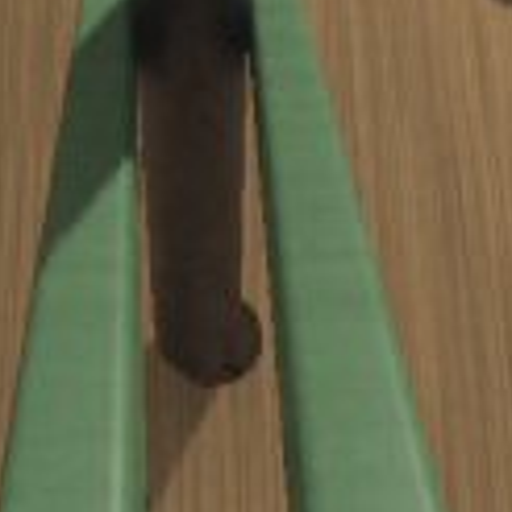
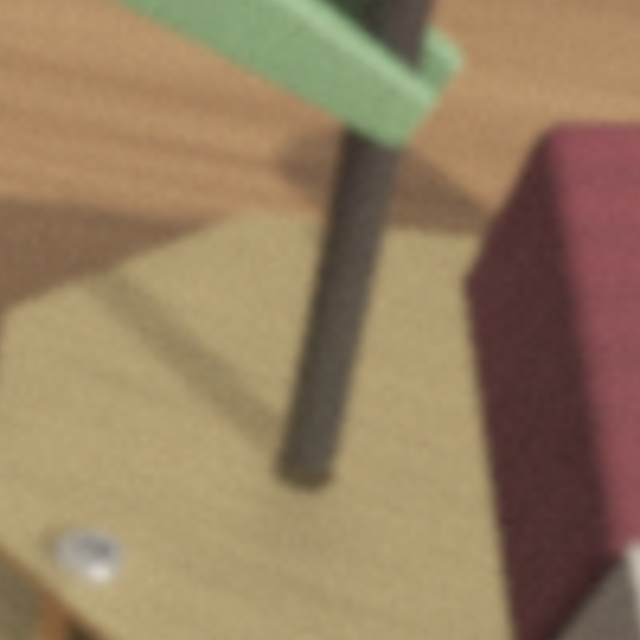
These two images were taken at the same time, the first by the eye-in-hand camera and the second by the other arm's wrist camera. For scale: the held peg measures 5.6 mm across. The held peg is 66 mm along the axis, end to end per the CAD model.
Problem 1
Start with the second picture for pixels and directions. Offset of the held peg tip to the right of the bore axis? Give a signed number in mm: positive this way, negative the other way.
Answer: 0.3
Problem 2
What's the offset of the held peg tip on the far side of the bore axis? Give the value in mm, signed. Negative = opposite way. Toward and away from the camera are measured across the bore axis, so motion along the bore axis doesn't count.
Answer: 1.0
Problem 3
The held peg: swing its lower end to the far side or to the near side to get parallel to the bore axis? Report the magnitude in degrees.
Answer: near side, 1°
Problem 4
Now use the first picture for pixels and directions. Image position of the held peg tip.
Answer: [196, 330]
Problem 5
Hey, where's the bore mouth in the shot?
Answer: [213, 337]
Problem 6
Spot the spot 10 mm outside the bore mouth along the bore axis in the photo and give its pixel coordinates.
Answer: [211, 283]
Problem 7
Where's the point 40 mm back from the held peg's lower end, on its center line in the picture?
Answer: [191, 50]
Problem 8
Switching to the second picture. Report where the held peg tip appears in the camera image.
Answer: [308, 452]
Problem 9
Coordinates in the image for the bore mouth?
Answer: [302, 471]
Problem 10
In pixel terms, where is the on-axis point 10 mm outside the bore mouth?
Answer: [318, 387]
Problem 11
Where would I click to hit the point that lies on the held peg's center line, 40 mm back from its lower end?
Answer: [381, 94]
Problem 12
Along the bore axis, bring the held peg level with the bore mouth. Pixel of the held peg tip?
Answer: [306, 465]
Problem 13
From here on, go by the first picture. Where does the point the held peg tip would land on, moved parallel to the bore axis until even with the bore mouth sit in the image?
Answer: [197, 338]
